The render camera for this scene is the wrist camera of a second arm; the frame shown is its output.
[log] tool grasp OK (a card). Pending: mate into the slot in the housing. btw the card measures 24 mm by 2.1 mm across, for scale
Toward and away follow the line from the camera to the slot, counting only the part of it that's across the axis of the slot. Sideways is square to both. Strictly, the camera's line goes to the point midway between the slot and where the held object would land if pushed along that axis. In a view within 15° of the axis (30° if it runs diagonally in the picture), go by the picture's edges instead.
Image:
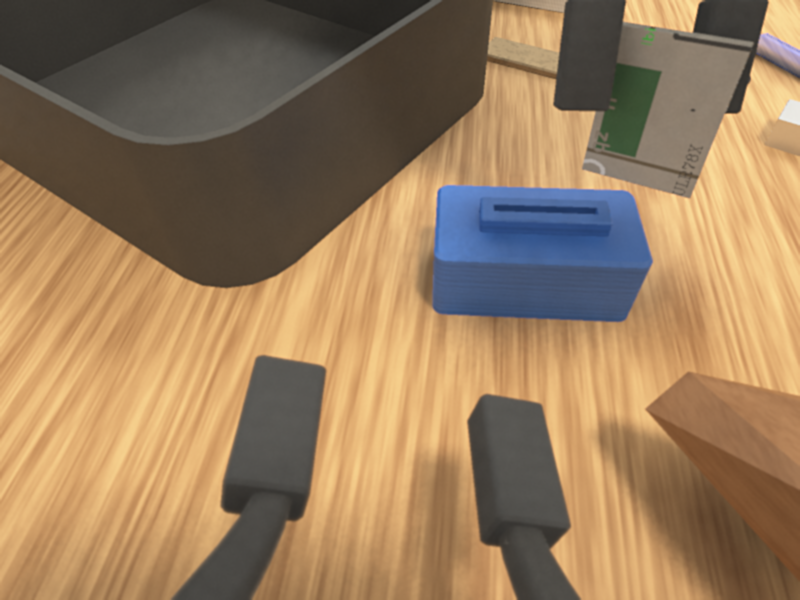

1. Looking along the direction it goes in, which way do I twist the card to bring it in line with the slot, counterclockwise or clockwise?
Twist it 28° counterclockwise.

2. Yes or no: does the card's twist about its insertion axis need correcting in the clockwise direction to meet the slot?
No

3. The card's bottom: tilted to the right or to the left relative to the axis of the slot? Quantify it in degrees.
2° right

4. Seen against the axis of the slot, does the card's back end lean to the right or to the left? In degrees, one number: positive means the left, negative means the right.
2

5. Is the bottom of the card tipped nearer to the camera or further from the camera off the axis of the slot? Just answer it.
nearer

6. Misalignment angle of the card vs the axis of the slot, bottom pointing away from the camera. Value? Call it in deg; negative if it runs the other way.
-6

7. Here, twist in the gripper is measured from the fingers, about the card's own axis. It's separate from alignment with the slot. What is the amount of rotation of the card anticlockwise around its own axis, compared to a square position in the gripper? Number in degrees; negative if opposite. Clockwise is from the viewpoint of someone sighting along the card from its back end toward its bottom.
-28
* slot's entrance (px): [545, 209]
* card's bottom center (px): [634, 181]
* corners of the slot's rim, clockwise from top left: [493, 204], [597, 207], [598, 214], [493, 211]
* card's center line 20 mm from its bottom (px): [662, 95]
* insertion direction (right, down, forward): [0.02, 0.64, 0.77]
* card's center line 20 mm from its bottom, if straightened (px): [665, 100]
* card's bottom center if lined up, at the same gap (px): [551, 183]
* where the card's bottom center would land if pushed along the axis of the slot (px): [625, 207]
